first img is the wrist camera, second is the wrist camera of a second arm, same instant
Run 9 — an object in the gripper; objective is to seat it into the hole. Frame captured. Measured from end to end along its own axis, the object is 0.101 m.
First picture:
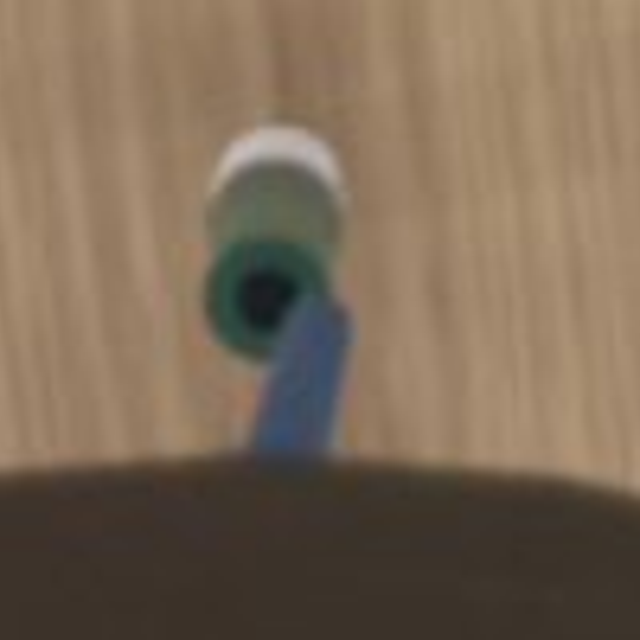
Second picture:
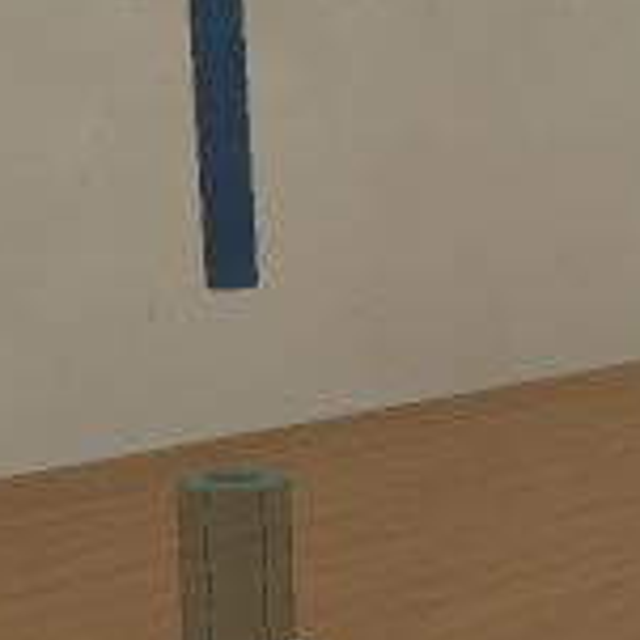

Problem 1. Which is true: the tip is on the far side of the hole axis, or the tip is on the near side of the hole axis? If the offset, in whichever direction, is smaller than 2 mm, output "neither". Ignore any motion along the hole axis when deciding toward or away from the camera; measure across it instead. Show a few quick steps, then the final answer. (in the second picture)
Tip at x=232, y=285, hole at x=232, y=477
Gap along the axis ≈ 21.4 mm
Pushed straight in, it lands at x=239, y=468
Its miss has a component of 8.8 px to the far side
Scale that way ≈ 1.68 px/mm
Offset = 8.8 / 1.68 = 5.2 mm
Answer: far side
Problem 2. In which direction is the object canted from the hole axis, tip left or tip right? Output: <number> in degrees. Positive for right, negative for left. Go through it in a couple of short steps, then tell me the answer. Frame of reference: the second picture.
Tip at x=232, y=285
20 mm back along its center line: x=221, y=110
If it were straight, that would be at x=225, y=109
The difference has a component of 3.4 px left
At about 8.92 px/mm, that's 3.4 / 8.92 = 0.4 mm
Its tail end leans asin(0.4 / 20) = 1° that way, so its tip points right
Answer: +1
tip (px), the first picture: x=320, y=325
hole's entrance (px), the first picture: x=267, y=300
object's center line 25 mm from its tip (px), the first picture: x=305, y=377
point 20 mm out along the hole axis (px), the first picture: x=263, y=335
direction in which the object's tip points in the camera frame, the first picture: [0.07, -0.17, 0.98]
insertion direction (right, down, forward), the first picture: [0.02, -0.17, 0.99]
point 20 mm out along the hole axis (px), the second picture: x=225, y=303
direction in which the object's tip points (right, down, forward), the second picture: [0.03, 0.97, 0.22]
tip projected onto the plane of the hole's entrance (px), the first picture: x=319, y=289
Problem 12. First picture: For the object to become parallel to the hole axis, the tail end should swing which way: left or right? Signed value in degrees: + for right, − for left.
+3
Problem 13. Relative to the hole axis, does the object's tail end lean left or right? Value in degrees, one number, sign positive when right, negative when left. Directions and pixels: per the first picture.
-3
